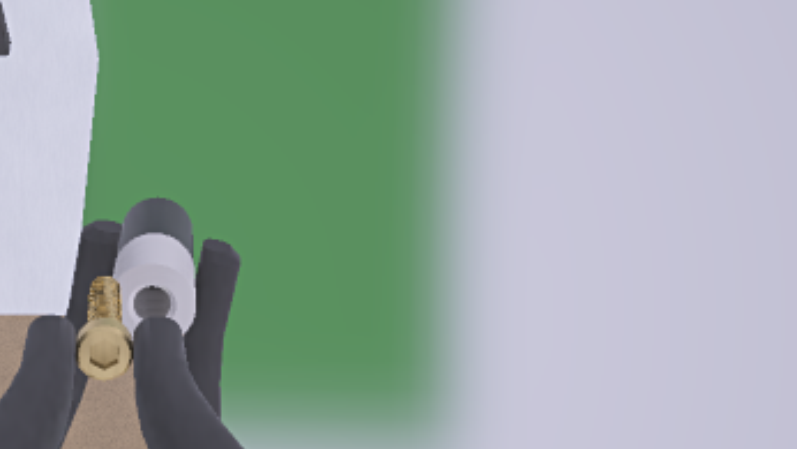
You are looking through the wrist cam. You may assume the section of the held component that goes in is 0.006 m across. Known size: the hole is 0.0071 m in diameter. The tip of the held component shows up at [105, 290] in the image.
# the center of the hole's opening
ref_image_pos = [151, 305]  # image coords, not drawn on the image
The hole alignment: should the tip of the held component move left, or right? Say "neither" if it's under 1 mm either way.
right

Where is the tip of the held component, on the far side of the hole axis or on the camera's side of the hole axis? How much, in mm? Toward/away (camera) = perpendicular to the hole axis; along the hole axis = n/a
camera's side, 1.8 mm

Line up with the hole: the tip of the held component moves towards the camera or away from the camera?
away

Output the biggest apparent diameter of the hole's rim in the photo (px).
38 px

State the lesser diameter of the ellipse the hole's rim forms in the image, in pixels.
36 px

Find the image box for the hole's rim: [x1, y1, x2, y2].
[133, 287, 170, 323]

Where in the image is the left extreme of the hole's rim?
[133, 303]

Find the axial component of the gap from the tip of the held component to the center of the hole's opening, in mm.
0.3 mm

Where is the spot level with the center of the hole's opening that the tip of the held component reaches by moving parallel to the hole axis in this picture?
[105, 290]

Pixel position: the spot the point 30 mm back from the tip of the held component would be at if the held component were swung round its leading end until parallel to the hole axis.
[93, 348]
